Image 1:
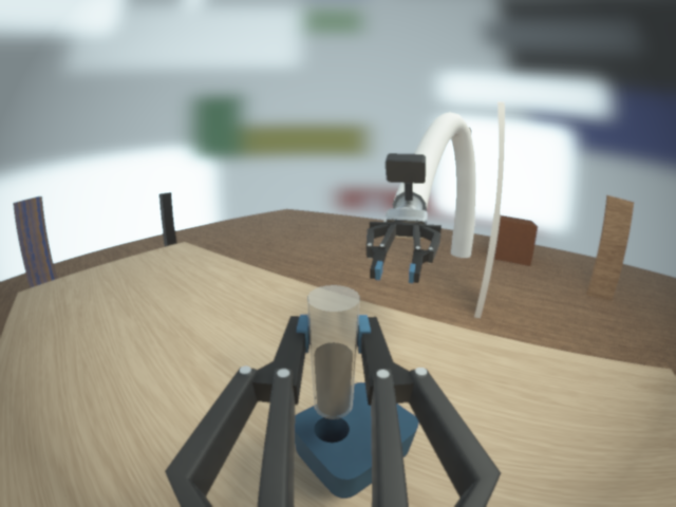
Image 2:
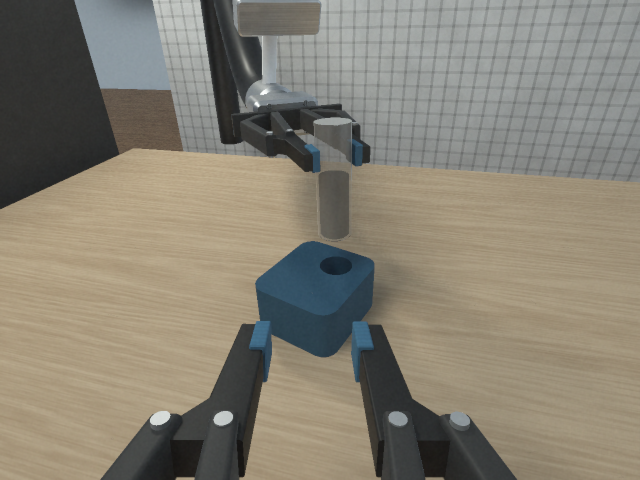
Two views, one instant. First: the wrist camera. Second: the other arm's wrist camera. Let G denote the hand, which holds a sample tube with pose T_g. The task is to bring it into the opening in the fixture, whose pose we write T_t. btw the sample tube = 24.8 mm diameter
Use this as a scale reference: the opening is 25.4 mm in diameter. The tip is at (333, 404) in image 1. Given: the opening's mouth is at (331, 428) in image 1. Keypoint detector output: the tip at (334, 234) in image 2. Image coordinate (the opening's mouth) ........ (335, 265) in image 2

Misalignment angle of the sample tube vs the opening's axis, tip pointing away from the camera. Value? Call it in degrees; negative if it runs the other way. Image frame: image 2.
-3
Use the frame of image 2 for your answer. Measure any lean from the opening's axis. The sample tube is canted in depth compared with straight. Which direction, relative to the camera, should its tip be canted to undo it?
Away from the camera
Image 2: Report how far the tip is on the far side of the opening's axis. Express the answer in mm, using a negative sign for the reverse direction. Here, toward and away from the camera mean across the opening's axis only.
0
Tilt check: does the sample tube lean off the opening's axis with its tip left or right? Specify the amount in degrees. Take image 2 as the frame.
1° right
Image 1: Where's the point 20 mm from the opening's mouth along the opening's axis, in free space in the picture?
(331, 412)
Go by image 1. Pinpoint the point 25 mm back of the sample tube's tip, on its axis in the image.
(333, 380)
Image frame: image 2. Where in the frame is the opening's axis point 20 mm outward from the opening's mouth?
(336, 243)
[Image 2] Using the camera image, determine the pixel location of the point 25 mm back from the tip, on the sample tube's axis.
(334, 203)
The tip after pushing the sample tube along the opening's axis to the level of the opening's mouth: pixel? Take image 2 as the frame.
(334, 265)
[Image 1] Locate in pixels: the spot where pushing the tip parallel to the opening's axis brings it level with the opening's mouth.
(333, 428)
